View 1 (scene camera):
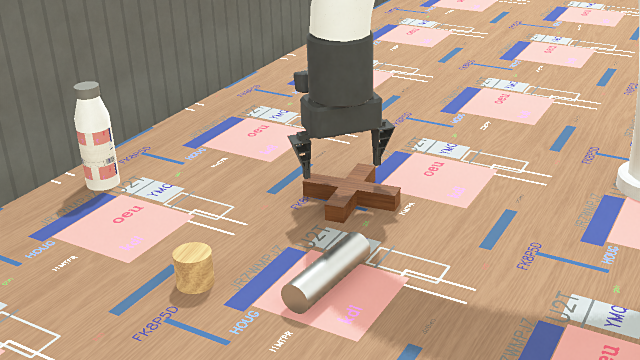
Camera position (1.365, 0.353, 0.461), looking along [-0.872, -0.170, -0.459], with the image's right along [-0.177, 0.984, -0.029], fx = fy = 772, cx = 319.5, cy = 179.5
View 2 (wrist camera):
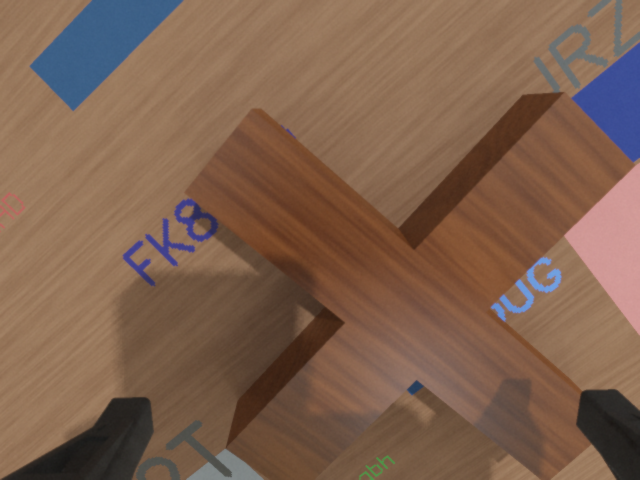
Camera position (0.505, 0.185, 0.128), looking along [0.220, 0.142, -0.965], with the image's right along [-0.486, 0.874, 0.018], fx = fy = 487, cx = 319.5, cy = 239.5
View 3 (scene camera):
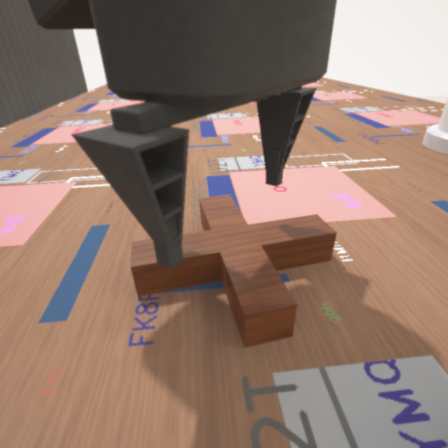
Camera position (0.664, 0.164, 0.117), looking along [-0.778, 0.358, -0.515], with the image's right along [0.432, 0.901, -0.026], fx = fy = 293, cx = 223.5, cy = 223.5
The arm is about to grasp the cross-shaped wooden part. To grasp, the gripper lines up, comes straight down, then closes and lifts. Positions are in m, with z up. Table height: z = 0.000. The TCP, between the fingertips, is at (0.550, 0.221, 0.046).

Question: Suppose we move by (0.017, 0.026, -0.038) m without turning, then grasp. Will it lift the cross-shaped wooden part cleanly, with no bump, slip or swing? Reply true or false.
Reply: false

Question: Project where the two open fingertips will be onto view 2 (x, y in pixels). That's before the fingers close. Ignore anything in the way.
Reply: (255, 417) and (544, 412)

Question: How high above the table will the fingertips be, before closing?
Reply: 0.008 m
